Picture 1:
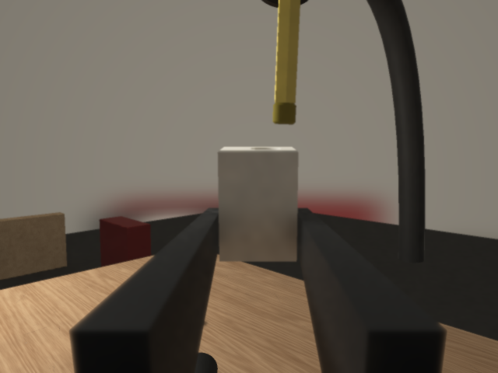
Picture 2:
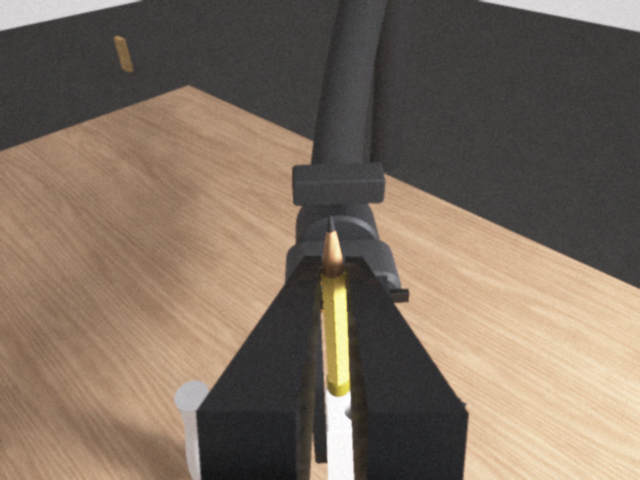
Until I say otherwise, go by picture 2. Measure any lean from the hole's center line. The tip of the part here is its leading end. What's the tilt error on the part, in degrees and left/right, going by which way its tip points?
2.0° right
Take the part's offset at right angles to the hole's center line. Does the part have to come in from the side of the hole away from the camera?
Yes
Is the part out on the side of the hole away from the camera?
Yes
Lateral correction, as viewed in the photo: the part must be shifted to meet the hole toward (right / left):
Right
